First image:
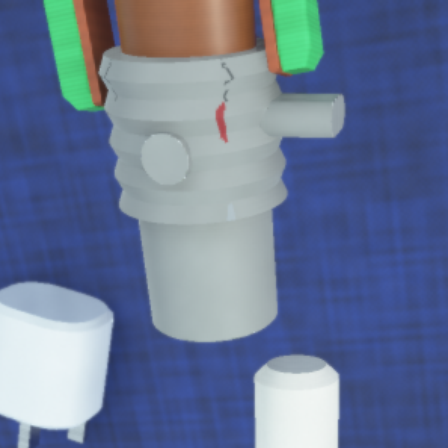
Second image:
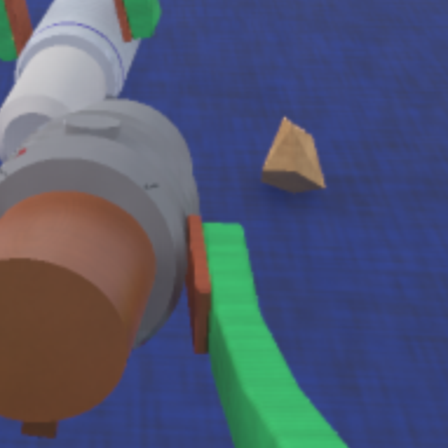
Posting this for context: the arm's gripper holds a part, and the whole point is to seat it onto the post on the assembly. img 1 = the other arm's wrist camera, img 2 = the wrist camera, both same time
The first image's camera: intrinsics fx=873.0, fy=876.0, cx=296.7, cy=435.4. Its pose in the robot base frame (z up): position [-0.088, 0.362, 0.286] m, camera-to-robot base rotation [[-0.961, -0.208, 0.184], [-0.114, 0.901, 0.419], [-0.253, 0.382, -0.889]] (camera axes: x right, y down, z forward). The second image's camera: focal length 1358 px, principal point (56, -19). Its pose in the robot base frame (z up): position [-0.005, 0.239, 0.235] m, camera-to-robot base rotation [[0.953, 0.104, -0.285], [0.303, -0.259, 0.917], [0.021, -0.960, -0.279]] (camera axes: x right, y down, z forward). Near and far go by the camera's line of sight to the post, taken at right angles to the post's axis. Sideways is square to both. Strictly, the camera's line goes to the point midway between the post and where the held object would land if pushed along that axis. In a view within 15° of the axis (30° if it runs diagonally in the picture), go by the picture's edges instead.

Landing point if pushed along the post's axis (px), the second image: (126, 149)
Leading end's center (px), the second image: (119, 170)
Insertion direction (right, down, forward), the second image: [0.18, -0.28, 0.94]
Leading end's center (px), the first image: (215, 315)
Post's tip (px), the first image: (296, 364)
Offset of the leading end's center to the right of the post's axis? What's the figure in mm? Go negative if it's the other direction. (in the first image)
-12.7
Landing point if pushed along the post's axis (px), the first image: (217, 358)
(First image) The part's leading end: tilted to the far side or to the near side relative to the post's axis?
Far side
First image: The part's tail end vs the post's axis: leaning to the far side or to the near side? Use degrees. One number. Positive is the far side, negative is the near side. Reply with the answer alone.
-9
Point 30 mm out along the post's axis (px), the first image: (296, 165)
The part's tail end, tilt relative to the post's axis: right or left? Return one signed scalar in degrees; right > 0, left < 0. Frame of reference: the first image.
-3
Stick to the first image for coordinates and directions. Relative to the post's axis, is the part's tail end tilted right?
No
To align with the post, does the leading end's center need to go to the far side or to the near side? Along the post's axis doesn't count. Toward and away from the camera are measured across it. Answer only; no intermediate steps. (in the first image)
Near side
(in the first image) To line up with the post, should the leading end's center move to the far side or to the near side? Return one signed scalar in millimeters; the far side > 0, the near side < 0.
-3.6
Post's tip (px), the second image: (35, 143)
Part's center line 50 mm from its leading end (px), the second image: (51, 295)
